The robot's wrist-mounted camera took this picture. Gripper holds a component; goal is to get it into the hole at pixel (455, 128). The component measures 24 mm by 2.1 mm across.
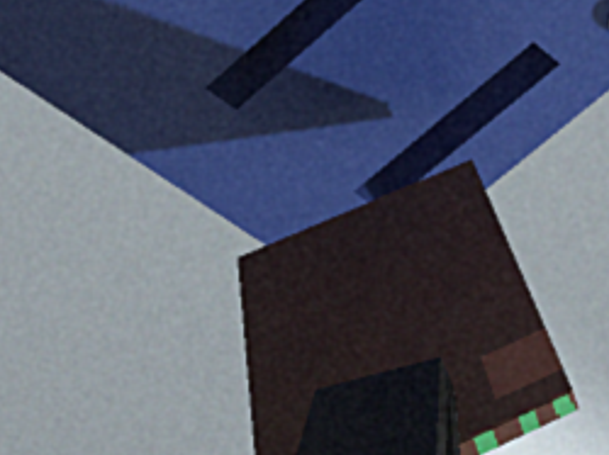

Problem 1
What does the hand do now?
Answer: Tilt the component's tail end 10 degrees left and 11 degrees away from the camera, pivoting on its leading end. Twist it 29 degrees counterclockwise, as seen from its tail end. Move the component 10 mm right and 3 mm toward the camera. Then slide it straight in.
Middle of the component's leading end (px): (359, 214)
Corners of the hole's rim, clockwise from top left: (353, 191), (533, 41), (560, 63), (381, 211)

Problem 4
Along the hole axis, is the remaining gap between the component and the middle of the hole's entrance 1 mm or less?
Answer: No
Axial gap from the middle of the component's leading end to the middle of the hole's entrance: 8 mm
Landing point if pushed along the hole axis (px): (361, 155)
